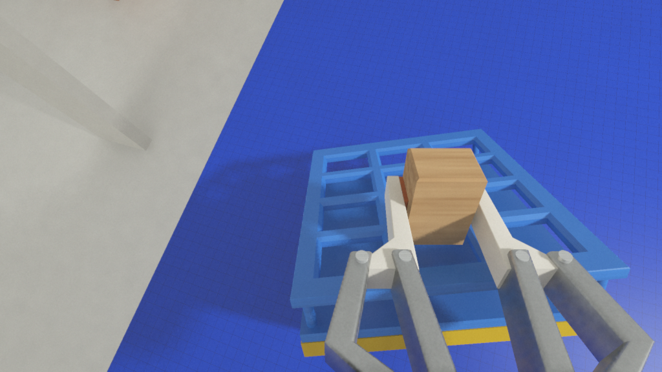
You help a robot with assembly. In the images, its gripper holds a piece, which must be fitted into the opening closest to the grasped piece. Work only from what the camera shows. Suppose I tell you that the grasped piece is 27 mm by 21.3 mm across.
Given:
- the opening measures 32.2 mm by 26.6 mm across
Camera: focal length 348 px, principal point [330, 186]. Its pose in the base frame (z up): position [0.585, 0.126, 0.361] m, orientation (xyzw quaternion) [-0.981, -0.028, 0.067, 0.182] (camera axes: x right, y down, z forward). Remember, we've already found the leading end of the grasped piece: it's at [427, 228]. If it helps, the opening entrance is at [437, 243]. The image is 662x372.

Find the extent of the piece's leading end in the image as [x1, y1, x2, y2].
[398, 213, 459, 244]

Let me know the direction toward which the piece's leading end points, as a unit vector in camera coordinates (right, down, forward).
[0.00, 0.74, 0.67]

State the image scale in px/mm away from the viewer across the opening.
1.3

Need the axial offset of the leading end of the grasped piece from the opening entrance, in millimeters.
7 mm

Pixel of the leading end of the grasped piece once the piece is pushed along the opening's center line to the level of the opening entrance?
[427, 240]

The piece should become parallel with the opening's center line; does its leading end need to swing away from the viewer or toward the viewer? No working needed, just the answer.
Toward

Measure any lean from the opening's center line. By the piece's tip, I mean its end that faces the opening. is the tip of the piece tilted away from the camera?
yes

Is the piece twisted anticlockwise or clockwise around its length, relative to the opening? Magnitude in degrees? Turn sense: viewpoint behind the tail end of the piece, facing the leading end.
0.0°

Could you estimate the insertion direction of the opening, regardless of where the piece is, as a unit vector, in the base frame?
[0.10, -0.63, -0.77]

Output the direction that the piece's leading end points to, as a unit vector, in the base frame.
[-0.07, -0.46, -0.89]

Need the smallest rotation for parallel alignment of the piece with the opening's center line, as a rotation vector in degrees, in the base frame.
[-12, -8, 5]

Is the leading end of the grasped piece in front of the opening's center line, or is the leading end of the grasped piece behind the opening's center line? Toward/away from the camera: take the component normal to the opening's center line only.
Behind

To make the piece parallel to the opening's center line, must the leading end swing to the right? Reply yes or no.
Yes

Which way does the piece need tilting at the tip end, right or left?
Right

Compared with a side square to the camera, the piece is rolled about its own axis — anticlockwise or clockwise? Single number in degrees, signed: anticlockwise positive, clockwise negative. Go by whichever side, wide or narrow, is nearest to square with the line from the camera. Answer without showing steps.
22.7

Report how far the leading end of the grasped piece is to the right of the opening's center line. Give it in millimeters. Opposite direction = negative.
-4
